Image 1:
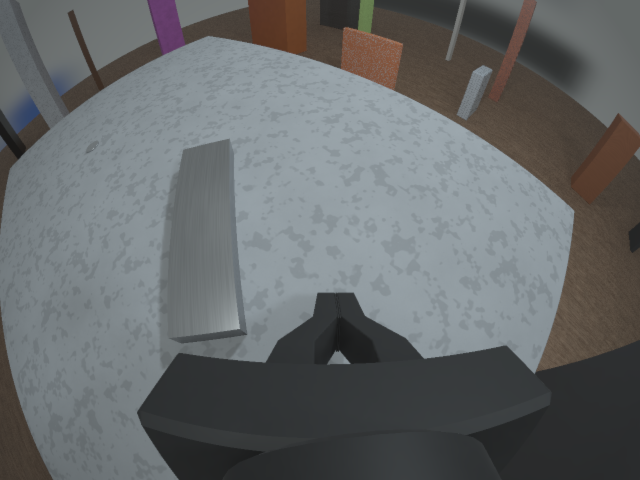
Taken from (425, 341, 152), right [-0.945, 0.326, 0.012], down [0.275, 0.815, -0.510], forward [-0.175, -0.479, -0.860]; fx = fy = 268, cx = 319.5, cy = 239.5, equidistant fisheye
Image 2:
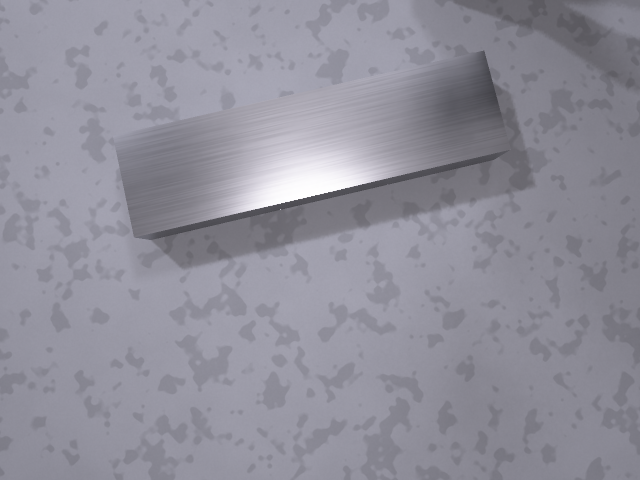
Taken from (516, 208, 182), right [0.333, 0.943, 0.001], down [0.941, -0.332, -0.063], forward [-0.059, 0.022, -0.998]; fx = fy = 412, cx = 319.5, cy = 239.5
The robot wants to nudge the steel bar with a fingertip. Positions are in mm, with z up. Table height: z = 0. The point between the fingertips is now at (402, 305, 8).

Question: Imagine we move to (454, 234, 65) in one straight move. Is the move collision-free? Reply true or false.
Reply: true
